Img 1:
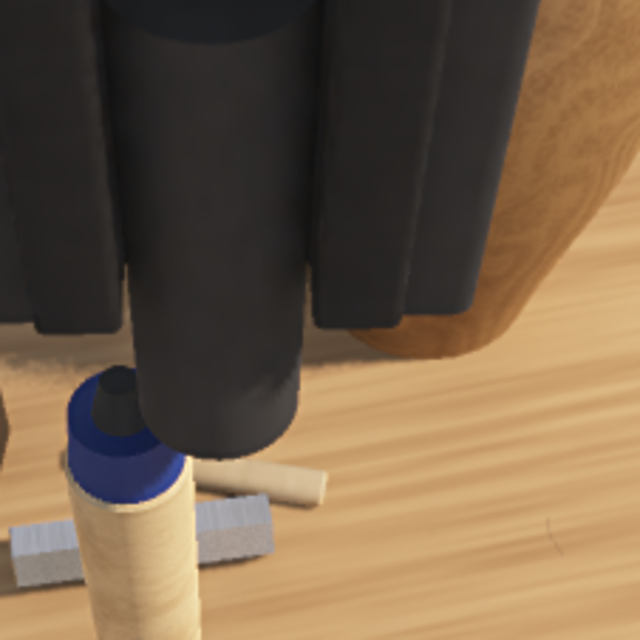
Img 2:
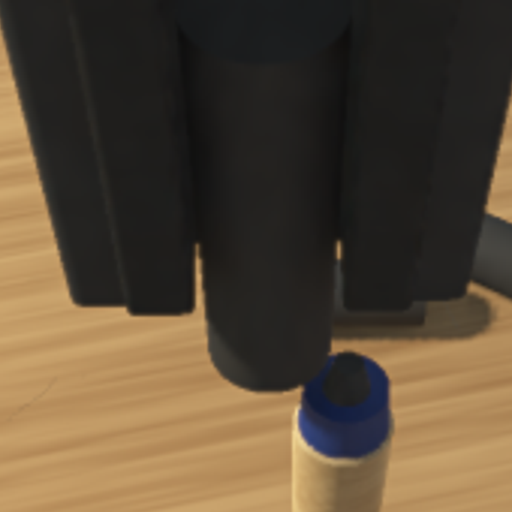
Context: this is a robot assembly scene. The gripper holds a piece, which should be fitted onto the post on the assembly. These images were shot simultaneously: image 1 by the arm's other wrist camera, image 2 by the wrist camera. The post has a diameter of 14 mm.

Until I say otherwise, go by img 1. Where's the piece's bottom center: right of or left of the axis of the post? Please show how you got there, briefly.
Bottom at (218, 396), post at (118, 380)
Gap along the axis ≈ 0.6 mm
Pushed straight on, it lands at (218, 400)
Its miss has a component of 99.2 px right
Scale that way ≈ 9.15 px/mm
Offset = 99.2 / 9.15 = 10.8 mm
=> right
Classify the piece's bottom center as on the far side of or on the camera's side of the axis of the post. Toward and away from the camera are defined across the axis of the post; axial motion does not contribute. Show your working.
Img 1: bottom at (218, 396), post at (118, 380)
Img 2: bottom at (269, 344), post at (348, 362)
Let g be the gap along the axis, d the offset away from img 1's camera, and s the offset to the right in img 1
s ≈ 10.8 mm
In img 1 it looks -2.9 mm out along the axis: 0.63 g + 0.77 d - 0.04 s = -2.9
In img 2 it looks 1.7 mm out along the axis: 0.62 g - 0.77 d - 0.13 s = 1.7
Solving: g = 0.5 mm, d = -3.6 mm
=> camera's side
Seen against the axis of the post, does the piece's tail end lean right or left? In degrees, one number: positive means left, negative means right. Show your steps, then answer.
Bottom at (218, 396)
30 mm back along its center line: (215, 180)
If it were straight, that would be at (215, 180)
The difference has a component of 0.0 px right
At about 11.28 px/mm, that's 0.0 / 11.28 = 0.0 mm
Its tail end leans asin(0.0 / 30) = 0° that way
=> 0
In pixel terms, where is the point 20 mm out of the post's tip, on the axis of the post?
(102, 245)
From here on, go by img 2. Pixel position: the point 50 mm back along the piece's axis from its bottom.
(264, 11)
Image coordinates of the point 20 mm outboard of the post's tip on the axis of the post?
(358, 258)
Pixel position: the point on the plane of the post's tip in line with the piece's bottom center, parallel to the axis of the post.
(269, 347)
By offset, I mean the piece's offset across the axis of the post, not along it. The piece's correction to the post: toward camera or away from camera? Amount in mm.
Toward camera, 2.4 mm.
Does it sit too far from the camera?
Yes.
